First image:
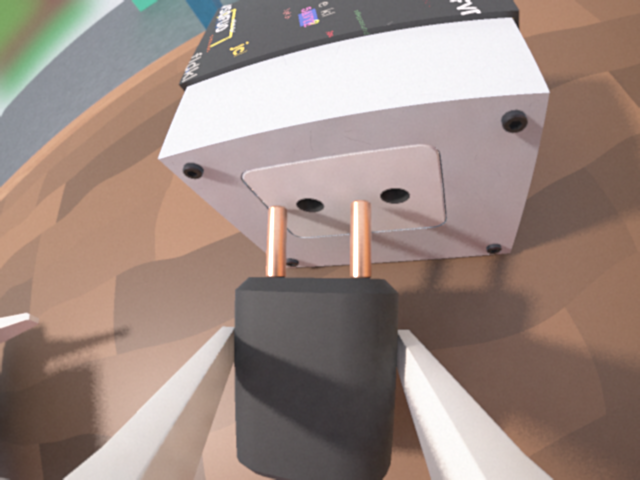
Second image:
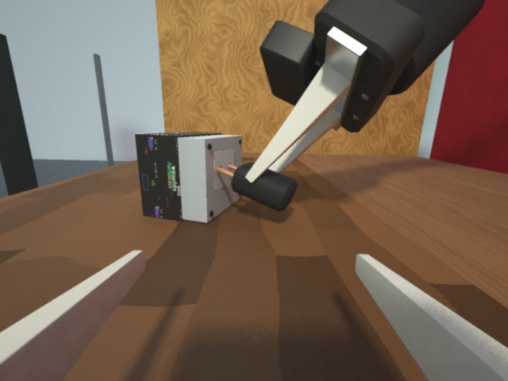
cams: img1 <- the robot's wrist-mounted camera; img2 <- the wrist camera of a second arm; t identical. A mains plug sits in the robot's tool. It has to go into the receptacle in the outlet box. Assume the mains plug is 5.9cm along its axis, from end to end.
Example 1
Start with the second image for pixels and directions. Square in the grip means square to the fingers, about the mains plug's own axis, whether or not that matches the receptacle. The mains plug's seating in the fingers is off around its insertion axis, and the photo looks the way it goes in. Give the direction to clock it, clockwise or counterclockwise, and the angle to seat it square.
clockwise, 20°
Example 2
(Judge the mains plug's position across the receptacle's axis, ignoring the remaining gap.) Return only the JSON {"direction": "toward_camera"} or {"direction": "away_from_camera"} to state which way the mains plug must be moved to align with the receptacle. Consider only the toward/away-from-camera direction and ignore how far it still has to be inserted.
{"direction": "away_from_camera"}
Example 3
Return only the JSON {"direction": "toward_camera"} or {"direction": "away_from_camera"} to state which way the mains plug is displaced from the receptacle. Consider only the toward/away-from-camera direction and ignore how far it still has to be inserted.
{"direction": "toward_camera"}
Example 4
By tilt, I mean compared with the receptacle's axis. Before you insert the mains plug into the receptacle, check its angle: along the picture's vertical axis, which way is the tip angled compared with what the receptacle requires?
Up
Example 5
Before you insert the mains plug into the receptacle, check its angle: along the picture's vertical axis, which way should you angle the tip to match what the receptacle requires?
Down
